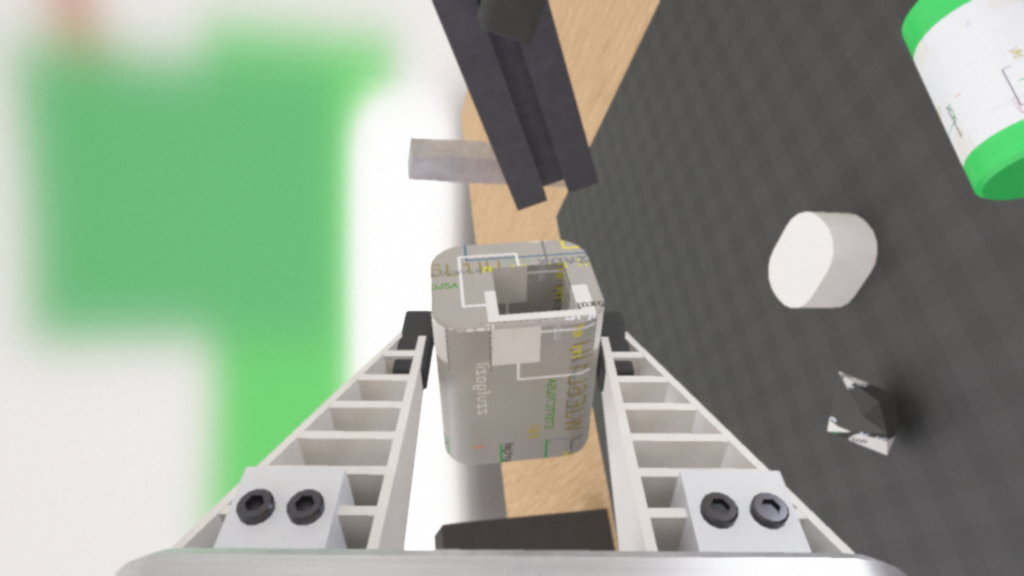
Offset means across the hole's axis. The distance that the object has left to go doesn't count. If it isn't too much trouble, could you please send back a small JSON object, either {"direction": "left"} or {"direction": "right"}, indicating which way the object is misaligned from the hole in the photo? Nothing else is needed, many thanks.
{"direction": "right"}
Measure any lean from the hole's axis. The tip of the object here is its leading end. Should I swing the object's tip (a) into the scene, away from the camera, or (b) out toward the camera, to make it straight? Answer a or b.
b
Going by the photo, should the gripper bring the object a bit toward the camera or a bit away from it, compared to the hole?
A bit away from the camera, 5.2 mm.
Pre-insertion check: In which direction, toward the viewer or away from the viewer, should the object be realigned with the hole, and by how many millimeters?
Away from the viewer, 5.2 mm
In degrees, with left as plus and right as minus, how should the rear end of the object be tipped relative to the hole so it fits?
-18°
